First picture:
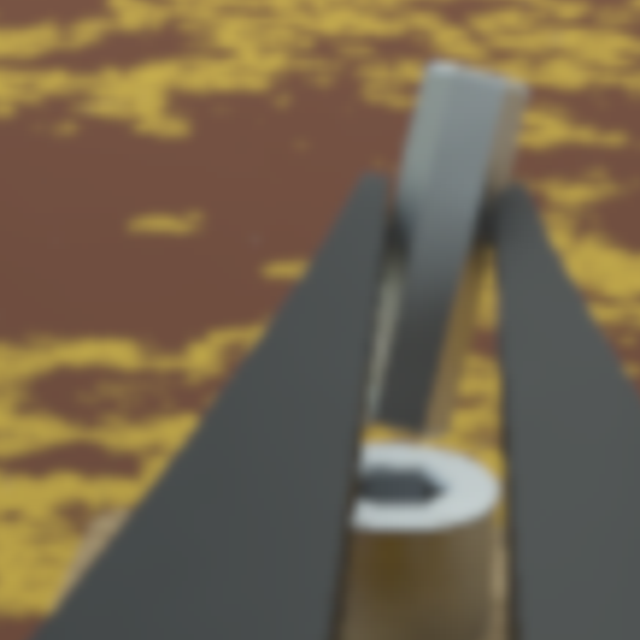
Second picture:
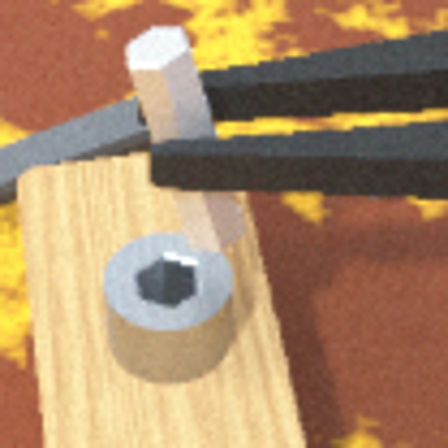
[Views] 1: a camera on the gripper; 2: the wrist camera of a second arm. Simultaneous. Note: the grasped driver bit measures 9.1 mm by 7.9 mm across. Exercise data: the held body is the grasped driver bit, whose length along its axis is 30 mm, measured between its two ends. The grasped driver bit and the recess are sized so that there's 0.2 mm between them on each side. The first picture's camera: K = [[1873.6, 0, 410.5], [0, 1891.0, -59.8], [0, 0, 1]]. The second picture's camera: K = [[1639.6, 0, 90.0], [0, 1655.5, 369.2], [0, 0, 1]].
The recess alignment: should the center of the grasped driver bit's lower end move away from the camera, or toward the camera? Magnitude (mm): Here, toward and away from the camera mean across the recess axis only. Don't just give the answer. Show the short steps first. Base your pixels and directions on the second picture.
The second picture: leading end at [217, 234], recess at [167, 279]
The first picture: leading end at [396, 427], recess at [396, 484]
Let g be the gap along the axis, d the offset away from the second picture's camera, and s the offset to the right in the second picture
s ≈ 6.9 mm
In the second picture it looks 5.8 mm out along the axis: 0.66 g + 0.75 d - 0.02 s = 5.8
In the first picture it looks 4.6 mm out along the axis: 0.92 g - 0.06 d - 0.38 s = 4.6
Solving: g = 7.9 mm, d = 1.0 mm
Answer: toward, 1.0 mm
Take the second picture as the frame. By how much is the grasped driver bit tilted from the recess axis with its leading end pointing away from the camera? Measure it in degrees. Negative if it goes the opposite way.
-10
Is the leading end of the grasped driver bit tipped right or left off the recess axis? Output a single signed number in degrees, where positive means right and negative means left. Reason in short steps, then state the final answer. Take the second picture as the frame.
Leading end at [217, 234]
30 mm back along its center line: [156, 47]
If it were straight, that would be at [217, 63]
The difference has a component of 60.6 px left
At about 8.18 px/mm, that's 60.6 / 8.18 = 7.4 mm
Its back end leans asin(7.4 / 30) = 14° that way, so its leading end points right
Answer: 14
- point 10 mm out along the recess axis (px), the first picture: [400, 374]
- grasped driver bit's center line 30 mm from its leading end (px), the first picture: [477, 78]
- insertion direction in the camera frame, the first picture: [-0.04, 0.99, 0.12]
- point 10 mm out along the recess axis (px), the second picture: [165, 230]
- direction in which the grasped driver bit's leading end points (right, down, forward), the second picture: [0.30, 0.71, 0.63]
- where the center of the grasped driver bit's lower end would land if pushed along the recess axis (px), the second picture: [217, 273]
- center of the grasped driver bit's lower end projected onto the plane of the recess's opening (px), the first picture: [392, 517]
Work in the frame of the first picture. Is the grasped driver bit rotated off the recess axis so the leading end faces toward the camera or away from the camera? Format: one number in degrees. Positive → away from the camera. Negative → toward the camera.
-13
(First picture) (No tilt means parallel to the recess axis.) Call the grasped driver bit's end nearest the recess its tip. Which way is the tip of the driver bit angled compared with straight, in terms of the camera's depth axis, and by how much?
Toward the camera, 13°
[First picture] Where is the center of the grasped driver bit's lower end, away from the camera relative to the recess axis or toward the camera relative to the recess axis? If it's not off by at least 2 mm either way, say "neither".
toward
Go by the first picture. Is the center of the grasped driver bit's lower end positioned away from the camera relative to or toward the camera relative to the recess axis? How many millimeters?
toward, 7.0 mm
